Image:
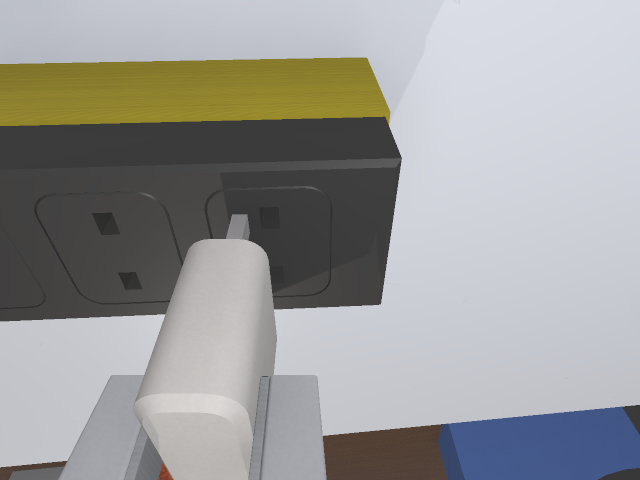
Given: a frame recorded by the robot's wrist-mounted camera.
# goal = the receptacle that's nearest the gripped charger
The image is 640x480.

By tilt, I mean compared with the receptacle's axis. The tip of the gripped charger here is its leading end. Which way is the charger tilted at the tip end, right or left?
Right
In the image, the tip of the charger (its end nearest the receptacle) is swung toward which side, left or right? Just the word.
right
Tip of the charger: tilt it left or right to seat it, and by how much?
Left by 3.2°
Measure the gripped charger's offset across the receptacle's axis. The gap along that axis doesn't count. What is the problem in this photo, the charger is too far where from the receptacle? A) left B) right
A
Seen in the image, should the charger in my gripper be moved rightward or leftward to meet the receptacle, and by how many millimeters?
Rightward, 7.5 mm
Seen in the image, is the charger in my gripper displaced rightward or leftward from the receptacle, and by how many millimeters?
Leftward, 7.5 mm
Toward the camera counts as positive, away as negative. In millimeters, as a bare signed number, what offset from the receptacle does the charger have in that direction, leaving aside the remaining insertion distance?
-2.0
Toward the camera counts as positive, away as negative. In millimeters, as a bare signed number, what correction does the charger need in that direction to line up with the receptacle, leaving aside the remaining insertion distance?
2.0
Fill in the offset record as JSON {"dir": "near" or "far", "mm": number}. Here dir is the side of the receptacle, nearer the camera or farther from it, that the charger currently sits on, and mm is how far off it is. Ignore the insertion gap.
{"dir": "far", "mm": 2.0}
